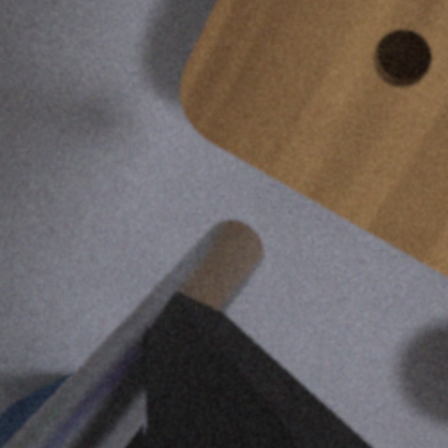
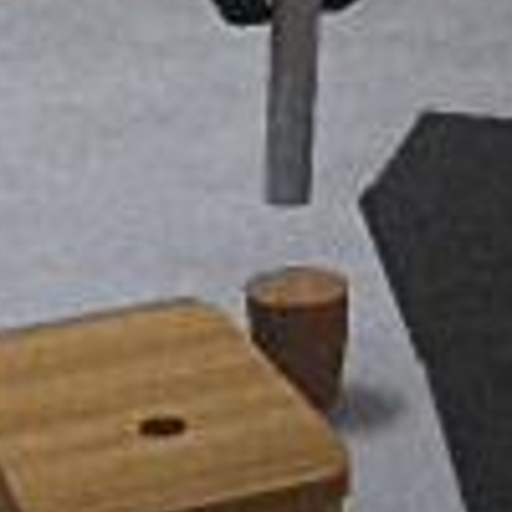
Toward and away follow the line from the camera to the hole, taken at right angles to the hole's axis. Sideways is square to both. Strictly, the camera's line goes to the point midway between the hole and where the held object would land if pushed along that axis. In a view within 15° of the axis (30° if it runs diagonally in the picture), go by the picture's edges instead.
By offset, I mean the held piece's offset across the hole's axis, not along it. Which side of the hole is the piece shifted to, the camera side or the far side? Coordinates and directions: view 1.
The far side, 24.6 mm.
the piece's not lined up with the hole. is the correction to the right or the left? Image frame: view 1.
to the right
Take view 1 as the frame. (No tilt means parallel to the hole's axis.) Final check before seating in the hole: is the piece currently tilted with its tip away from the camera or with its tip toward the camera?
It is tilted with its tip 4.1° toward the camera.
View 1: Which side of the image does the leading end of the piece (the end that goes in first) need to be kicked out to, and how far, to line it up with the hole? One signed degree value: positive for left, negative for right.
3.5°
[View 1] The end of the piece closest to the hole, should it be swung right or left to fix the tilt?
It should be swung left.
